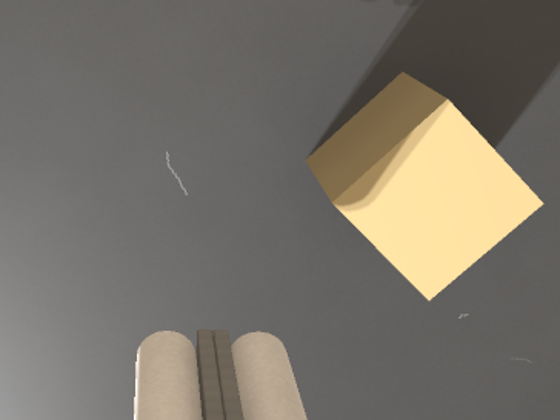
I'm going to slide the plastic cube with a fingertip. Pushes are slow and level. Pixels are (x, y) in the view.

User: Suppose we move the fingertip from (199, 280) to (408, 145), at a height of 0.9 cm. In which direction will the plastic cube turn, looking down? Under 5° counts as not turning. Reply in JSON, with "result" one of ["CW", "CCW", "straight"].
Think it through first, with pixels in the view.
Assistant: In the view, it goes mostly right.
The center of mass is at (415, 180). Projected to the push's height, it's at (408, 173).
The push's line passes above the center of mass.
Pushing right, above the center of mass, turns it clockwise.
Answer: {"result": "CW"}
